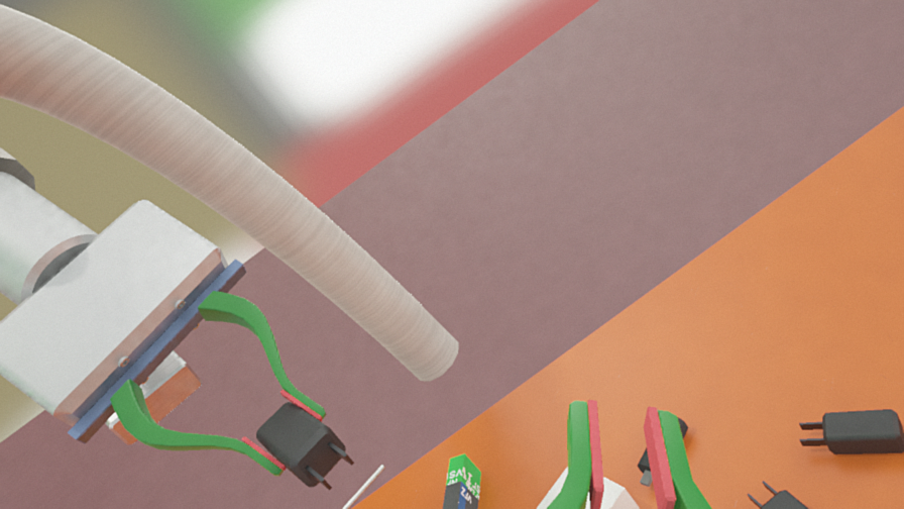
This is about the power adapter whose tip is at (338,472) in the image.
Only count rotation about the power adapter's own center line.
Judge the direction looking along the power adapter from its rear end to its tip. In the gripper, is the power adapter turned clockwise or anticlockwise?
Anticlockwise
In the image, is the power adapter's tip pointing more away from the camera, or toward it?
Toward
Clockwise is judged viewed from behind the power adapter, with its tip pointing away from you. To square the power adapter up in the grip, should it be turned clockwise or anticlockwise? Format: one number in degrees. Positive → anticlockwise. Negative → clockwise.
-5
